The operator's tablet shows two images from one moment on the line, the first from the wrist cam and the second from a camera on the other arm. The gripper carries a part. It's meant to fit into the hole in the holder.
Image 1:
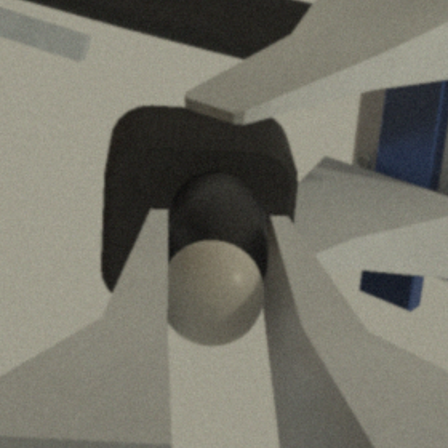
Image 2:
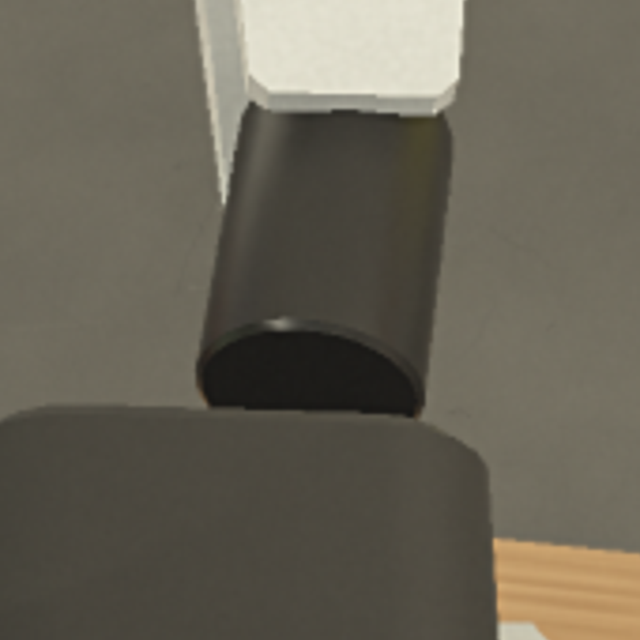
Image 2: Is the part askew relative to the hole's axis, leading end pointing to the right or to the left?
left

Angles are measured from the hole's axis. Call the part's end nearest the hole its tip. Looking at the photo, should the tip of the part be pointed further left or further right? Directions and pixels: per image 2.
It should be pointed further right.

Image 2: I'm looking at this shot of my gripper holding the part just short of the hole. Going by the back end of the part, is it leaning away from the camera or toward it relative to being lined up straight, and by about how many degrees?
Away from the camera, 5°

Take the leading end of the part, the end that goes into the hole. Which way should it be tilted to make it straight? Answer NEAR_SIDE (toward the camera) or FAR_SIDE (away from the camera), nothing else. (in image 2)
FAR_SIDE

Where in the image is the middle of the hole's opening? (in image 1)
(215, 213)

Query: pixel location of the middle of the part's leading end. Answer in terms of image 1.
(219, 217)

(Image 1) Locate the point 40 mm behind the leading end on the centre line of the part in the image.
(211, 299)

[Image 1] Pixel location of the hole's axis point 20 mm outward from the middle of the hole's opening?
(220, 264)

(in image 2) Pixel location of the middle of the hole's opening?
(265, 505)

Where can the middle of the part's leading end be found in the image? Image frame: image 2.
(308, 394)

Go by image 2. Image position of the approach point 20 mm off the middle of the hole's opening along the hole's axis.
(262, 248)

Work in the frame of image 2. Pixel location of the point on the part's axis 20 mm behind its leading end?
(341, 167)

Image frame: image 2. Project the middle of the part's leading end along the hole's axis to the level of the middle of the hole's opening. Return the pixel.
(310, 505)

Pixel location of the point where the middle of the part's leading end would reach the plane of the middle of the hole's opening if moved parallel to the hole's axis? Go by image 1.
(218, 197)

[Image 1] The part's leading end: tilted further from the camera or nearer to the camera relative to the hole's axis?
further

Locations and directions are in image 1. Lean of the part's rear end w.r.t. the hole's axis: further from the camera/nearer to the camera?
nearer
